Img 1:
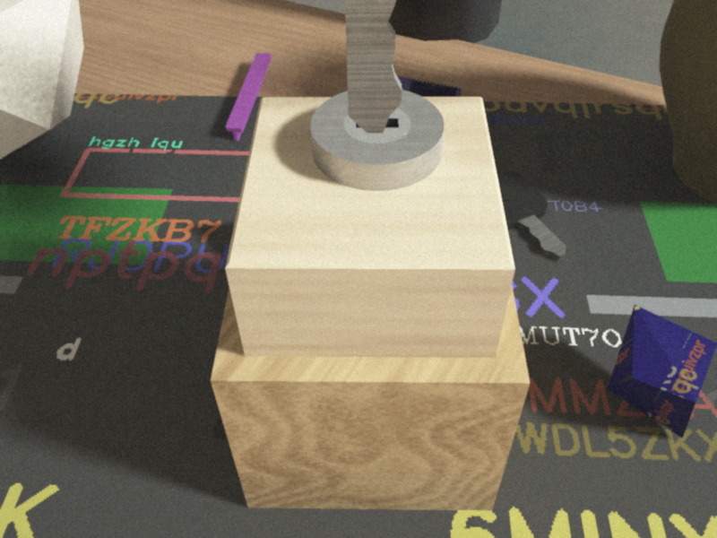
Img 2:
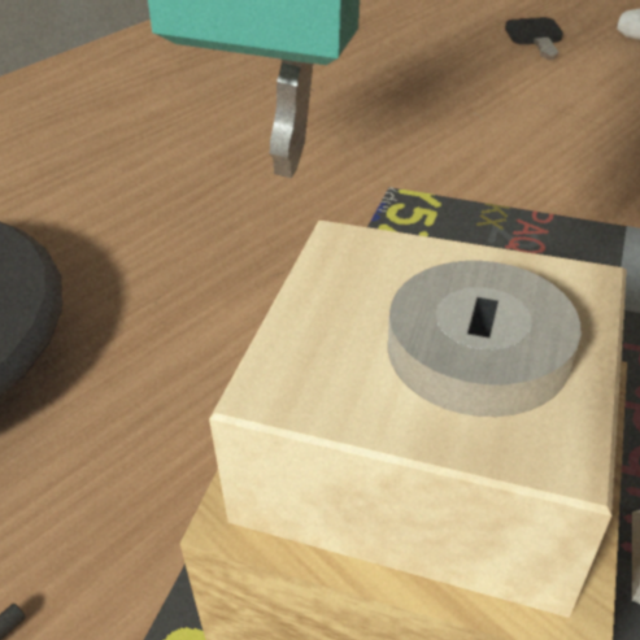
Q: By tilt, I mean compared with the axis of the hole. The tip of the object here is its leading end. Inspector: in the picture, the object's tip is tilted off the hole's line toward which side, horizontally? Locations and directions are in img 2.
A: Left

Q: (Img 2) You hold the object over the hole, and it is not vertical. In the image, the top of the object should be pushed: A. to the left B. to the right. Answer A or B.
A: A

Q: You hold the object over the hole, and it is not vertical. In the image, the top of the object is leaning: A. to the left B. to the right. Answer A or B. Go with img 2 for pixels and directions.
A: B

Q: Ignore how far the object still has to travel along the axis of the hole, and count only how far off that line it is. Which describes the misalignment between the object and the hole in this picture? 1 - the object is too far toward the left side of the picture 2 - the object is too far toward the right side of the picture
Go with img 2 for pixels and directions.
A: 1

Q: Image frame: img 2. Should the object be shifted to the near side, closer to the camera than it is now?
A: Yes

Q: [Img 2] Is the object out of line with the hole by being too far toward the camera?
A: No

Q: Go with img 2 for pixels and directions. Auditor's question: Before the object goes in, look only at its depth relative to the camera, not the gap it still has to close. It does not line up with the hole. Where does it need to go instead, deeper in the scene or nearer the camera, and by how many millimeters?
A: Nearer the camera, 7.3 mm
